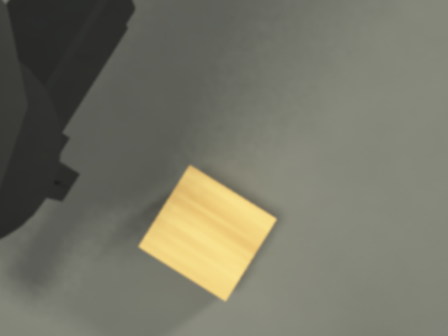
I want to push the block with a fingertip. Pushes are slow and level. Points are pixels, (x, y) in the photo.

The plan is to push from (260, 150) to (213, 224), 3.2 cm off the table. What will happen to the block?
It slides along with almost no turn.

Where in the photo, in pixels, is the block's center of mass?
(209, 233)

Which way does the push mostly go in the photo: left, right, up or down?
down
